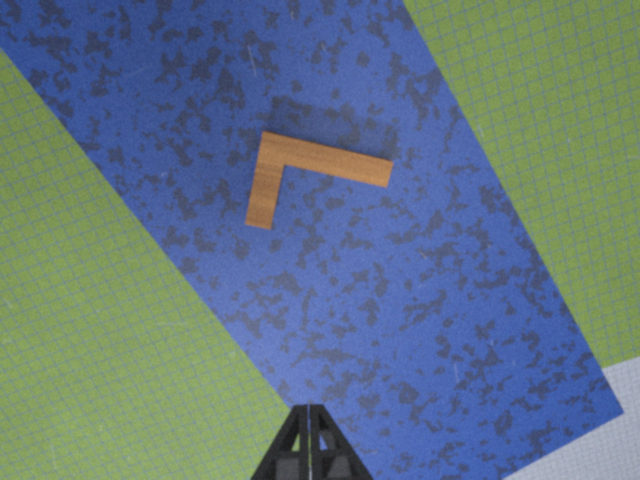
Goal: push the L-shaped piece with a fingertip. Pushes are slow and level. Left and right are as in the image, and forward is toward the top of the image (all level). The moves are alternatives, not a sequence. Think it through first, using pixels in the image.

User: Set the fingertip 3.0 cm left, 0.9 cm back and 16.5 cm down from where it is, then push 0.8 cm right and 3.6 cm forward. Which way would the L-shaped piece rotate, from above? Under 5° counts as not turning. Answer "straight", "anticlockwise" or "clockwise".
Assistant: Center of mass: (304, 170)
Path: (255, 256) to (266, 199)
Looking along the push, its line passes 1.8 cm left of the center of mass.
Pushing on the left turns it clockwise.
Answer: clockwise

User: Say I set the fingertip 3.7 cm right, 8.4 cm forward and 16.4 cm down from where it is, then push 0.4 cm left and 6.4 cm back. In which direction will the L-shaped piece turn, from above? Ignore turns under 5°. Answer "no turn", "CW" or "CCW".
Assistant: Center of mass: (304, 170)
Path: (367, 99) to (358, 210)
Looking along the push, its line passes 3.3 cm left of the center of mass.
Pushing on the left turns it clockwise.
Answer: CW

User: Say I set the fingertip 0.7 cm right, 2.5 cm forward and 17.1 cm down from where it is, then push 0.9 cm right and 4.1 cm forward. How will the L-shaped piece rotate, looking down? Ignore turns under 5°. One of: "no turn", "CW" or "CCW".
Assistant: Center of mass: (304, 170)
Path: (315, 200) to (330, 132)
Looking along the push, its line passes 1.0 cm right of the center of mass.
Pushing on the right turns it counterclockwise.
Answer: CCW
